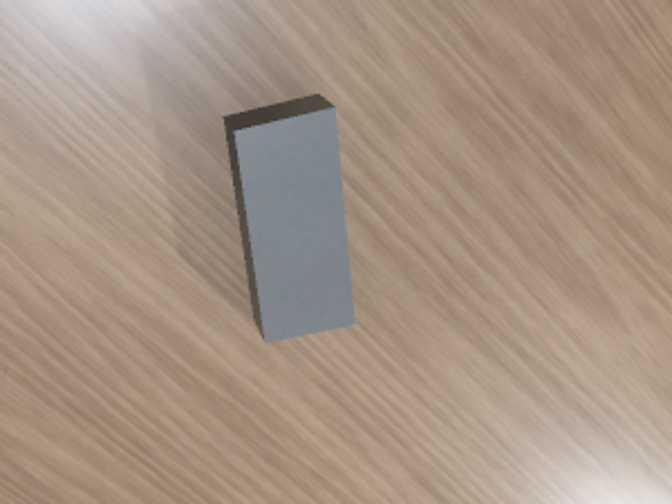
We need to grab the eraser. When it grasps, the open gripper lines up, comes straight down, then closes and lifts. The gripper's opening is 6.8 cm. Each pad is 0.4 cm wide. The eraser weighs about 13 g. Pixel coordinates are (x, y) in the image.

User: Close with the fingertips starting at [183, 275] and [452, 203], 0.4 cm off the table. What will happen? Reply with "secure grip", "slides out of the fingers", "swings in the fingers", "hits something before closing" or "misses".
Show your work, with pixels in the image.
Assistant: Way in: clear.
The fingers overlap it by 0.8 cm from their tips.
Width at the pads: 2.2 cm
Once gripped, the pads press on it head-on.
Weight: about 13 g
Center of mass: [291, 223], 0.7 cm horizontally from the middle of where it's gripped
The pads can hold that.
Answer: secure grip
